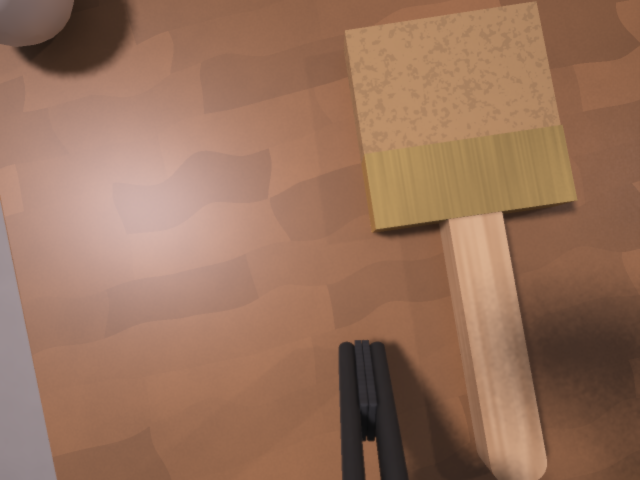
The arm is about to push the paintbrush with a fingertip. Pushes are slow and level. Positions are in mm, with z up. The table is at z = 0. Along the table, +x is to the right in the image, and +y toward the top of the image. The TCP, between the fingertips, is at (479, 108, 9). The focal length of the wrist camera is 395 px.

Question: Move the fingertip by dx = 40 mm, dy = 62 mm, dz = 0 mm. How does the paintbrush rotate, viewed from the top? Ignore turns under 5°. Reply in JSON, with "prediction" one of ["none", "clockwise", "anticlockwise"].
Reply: {"prediction": "none"}
